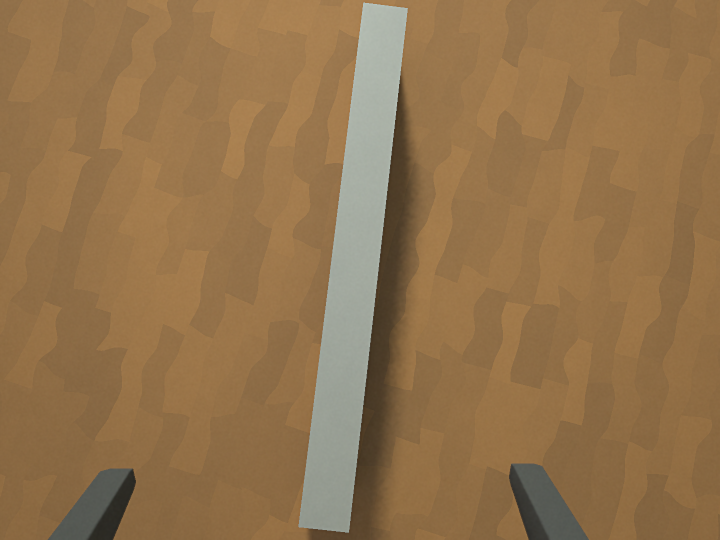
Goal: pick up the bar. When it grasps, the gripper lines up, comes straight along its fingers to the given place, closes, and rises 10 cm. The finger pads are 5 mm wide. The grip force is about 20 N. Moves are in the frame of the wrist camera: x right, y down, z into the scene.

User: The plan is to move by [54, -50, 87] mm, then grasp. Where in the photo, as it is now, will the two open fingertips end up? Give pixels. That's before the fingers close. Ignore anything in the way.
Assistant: [370, 259] and [579, 258]

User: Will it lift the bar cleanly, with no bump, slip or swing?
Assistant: No.

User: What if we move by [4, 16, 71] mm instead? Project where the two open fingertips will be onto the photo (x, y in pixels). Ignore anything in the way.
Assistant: [233, 439] and [461, 436]

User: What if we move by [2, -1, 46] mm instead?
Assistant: [207, 412] and [472, 410]

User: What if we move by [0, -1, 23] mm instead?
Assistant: [174, 434] and [484, 431]

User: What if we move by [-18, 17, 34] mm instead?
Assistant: [124, 486] and [412, 482]

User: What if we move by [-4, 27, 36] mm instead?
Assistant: [178, 515] and [460, 511]

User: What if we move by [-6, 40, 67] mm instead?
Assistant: [203, 508] and [436, 504]

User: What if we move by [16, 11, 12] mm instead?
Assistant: [222, 499] and [559, 494]
